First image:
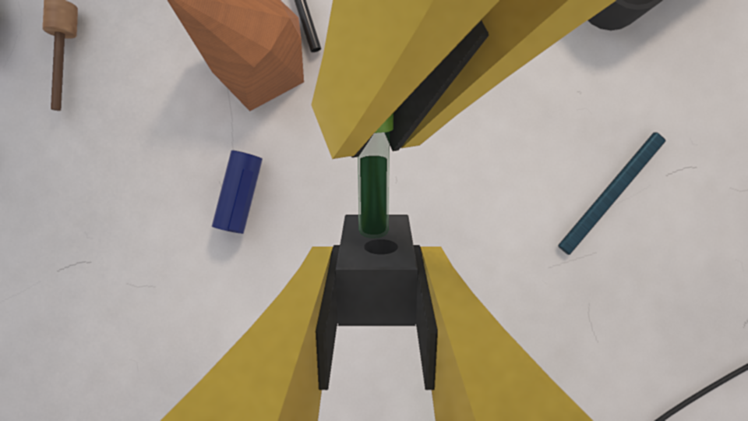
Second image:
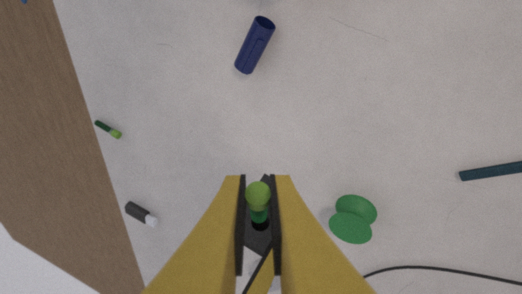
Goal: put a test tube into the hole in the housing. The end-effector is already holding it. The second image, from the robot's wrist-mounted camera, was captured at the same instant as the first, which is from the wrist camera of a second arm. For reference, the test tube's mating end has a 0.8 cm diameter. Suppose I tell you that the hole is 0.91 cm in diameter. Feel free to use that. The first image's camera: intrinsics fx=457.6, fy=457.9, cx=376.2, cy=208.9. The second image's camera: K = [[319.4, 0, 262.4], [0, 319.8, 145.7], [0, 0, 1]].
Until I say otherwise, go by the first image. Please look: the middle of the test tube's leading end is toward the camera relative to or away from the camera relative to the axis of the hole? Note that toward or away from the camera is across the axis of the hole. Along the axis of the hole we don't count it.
away
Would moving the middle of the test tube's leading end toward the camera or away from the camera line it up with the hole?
toward
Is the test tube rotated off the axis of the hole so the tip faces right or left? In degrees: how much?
0°
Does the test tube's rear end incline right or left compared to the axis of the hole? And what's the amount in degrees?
0°
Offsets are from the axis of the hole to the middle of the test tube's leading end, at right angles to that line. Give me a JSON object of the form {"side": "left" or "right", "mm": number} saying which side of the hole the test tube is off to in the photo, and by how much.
{"side": "left", "mm": 2}
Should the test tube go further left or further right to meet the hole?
right
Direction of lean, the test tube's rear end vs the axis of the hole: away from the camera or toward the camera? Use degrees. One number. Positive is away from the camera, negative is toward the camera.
-2
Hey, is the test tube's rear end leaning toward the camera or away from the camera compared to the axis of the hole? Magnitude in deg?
toward, 2°
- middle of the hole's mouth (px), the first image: (380, 246)
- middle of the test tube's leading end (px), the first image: (373, 232)
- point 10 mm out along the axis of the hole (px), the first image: (381, 211)
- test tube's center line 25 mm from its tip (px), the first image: (373, 140)
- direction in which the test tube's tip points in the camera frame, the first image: [0.00, 0.92, 0.40]
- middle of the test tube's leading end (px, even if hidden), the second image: (258, 215)
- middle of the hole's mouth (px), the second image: (260, 221)
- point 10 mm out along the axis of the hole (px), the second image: (260, 216)
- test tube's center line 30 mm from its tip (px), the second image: (257, 198)
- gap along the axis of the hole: 3 mm
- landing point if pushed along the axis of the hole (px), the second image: (258, 216)
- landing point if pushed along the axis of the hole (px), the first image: (373, 243)
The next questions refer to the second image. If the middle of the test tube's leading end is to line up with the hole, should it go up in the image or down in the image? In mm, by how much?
down, 2 mm
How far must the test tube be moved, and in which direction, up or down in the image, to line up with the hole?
2 mm down
